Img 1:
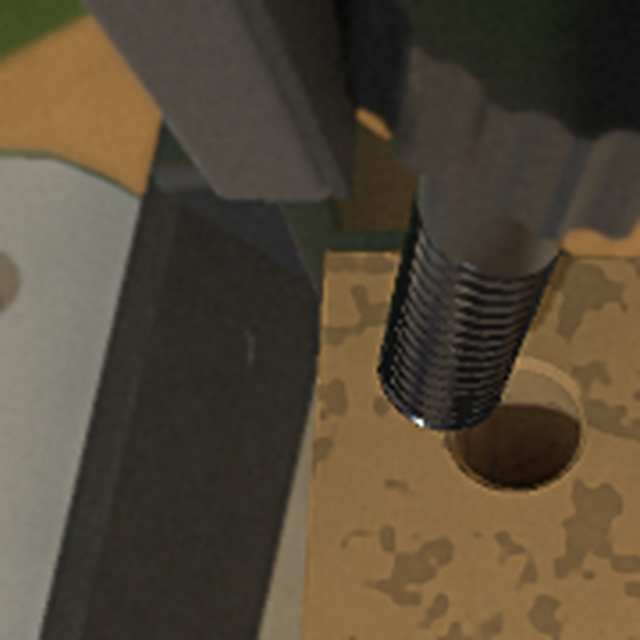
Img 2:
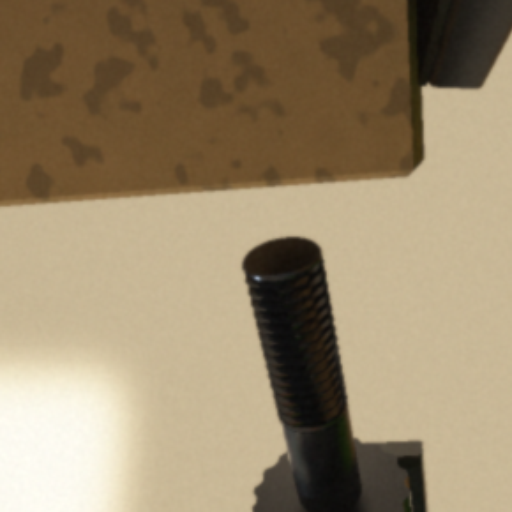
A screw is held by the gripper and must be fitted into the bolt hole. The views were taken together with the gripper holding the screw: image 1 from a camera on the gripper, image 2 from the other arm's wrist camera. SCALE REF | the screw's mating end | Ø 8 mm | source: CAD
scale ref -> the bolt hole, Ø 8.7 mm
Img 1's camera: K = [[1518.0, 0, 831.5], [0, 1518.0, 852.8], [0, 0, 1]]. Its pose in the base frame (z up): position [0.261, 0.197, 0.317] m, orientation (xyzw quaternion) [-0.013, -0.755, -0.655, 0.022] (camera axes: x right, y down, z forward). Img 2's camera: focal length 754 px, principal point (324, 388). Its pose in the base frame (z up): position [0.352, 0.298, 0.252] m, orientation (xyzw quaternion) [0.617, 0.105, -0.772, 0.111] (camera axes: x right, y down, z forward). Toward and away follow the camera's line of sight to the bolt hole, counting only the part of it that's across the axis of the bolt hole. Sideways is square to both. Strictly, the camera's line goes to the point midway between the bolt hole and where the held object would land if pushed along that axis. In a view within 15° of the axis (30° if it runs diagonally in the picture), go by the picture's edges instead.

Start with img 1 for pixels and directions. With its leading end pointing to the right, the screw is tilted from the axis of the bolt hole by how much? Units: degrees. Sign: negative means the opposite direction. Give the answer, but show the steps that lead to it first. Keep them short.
Leading end at (440, 377)
30 mm back along its center line: (535, 73)
If it were straight, that would be at (287, 48)
The difference has a component of 220.0 px to the right
At about 22.24 px/mm, that's 220.0 / 22.24 = 9.9 mm
Its back end leans asin(9.9 / 30) = 19° that way, so its leading end points to the left
Answer: -19
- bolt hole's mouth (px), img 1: (516, 424)
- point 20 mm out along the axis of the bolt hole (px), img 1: (452, 260)
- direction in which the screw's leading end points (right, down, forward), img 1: [-0.38, 0.18, 0.91]
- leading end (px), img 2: (281, 255)
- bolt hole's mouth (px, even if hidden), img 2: (283, 178)
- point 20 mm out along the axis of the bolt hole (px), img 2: (302, 378)
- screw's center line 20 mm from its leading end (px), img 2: (314, 415)
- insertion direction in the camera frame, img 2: [-0.08, -0.95, -0.31]
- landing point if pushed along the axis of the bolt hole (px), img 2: (274, 181)
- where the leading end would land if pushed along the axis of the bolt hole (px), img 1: (463, 424)

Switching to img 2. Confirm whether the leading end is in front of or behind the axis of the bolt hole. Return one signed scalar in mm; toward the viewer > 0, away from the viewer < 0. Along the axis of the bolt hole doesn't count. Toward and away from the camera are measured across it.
3.5

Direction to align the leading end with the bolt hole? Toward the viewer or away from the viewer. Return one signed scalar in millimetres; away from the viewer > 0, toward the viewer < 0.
3.5
